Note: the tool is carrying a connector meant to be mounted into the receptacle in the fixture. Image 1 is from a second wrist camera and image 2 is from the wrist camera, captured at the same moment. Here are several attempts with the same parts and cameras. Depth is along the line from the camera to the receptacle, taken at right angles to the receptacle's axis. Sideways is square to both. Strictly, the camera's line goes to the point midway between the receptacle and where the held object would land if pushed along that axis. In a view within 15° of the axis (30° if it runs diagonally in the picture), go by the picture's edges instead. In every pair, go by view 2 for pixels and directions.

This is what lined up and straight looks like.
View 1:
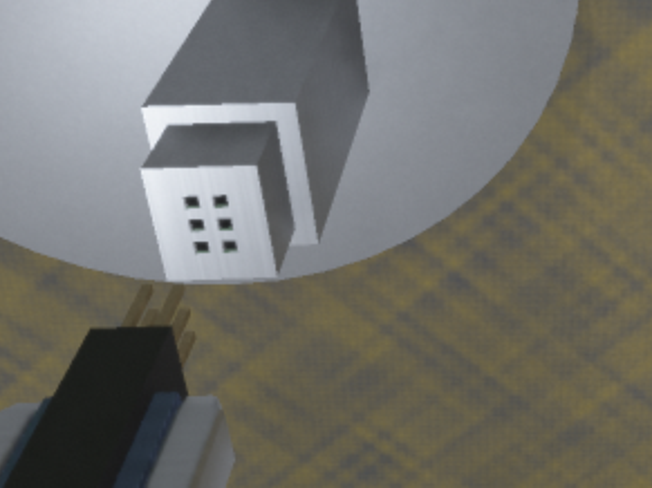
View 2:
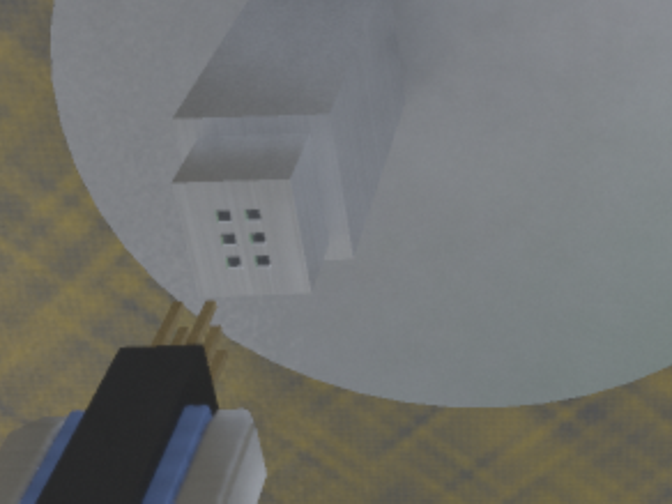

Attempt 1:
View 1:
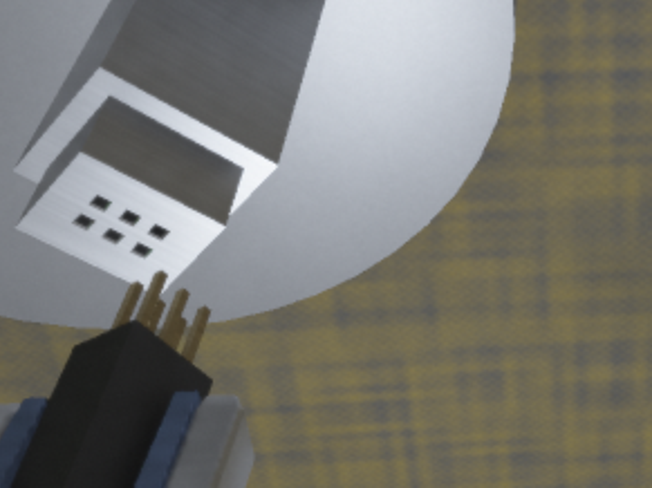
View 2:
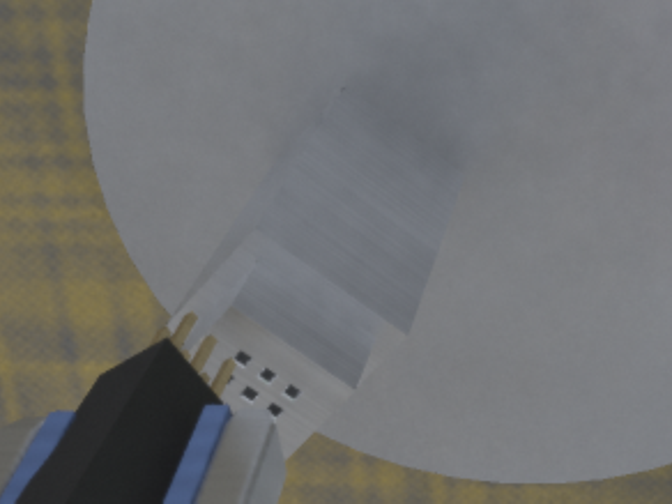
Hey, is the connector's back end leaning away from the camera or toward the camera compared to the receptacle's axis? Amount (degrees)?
toward, 4°
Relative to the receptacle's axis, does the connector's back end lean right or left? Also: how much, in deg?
right, 1°
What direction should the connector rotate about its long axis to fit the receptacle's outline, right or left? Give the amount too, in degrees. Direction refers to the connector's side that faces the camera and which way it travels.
left, 18°
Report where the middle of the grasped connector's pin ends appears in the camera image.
[197, 347]
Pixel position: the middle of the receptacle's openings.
[258, 385]
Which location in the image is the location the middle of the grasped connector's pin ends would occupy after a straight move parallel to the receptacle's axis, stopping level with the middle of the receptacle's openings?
[208, 328]

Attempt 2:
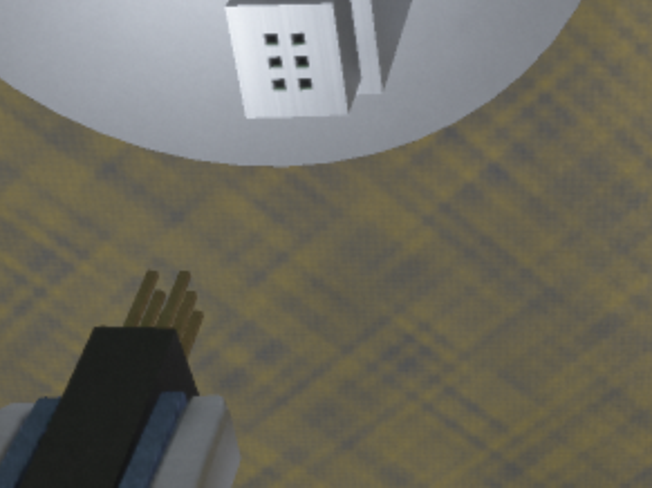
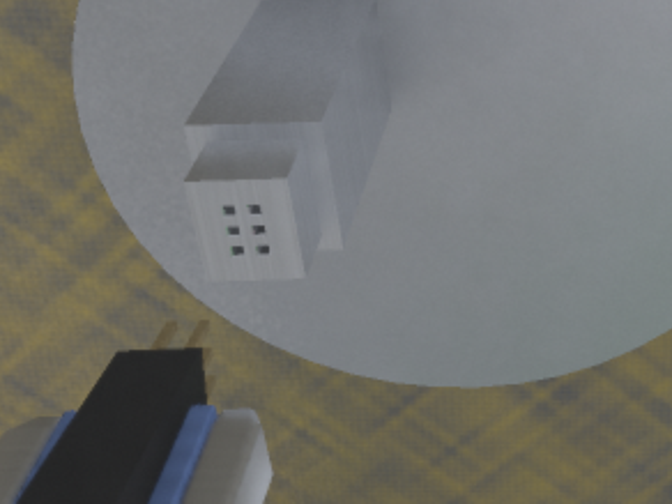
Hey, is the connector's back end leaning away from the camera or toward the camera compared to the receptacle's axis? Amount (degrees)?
toward, 11°
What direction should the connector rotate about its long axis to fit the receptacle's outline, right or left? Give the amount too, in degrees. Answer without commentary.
left, 2°
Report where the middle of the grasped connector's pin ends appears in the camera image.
[191, 352]
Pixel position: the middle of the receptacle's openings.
[245, 231]
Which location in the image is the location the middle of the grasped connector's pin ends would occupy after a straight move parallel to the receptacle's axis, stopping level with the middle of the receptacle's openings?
[276, 172]

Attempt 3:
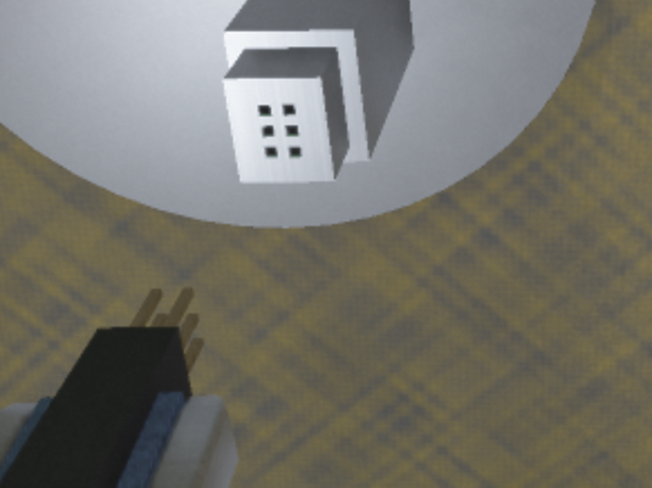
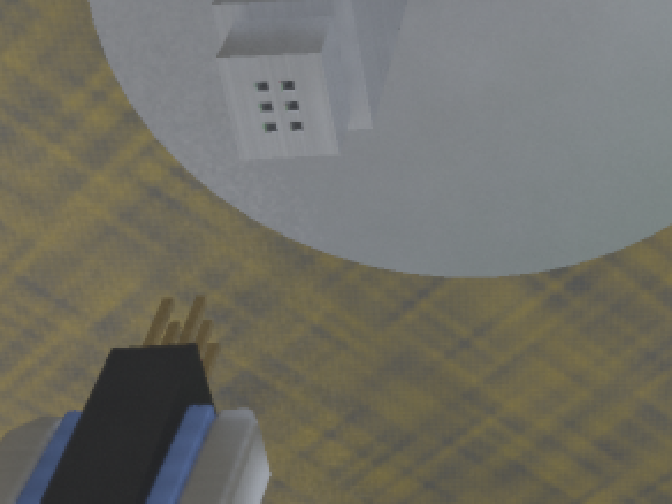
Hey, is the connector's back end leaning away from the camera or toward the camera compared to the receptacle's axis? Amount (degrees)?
0°
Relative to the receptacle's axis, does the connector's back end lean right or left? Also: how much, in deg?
0°
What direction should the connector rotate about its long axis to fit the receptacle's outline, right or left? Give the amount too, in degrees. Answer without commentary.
0°
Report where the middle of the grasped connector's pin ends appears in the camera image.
[192, 324]
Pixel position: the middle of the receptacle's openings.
[279, 107]
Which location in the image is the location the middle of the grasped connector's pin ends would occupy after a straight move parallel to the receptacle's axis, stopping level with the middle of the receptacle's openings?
[278, 107]

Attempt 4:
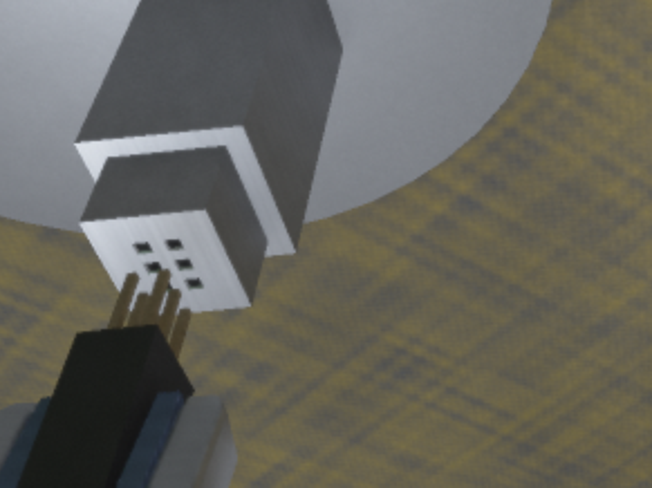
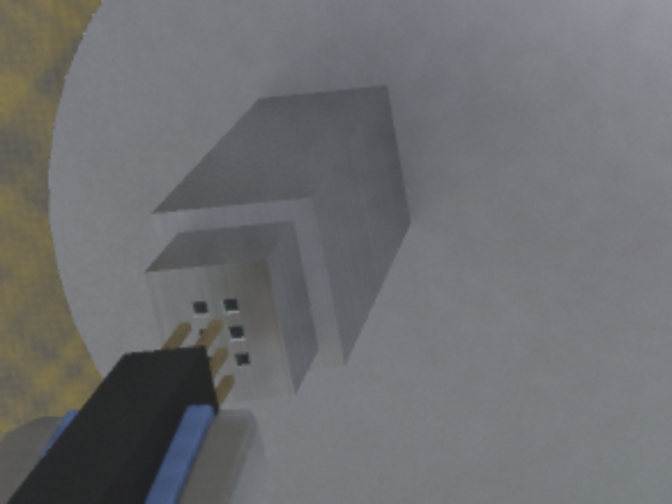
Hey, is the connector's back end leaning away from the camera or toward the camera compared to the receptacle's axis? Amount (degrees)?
0°
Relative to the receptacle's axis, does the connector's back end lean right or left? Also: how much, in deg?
0°
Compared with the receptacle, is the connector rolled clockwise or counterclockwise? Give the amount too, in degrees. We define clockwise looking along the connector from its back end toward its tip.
0°
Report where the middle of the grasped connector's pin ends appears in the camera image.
[208, 352]
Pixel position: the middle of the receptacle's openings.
[220, 335]
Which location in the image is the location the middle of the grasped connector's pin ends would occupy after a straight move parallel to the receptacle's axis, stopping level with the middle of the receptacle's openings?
[220, 334]
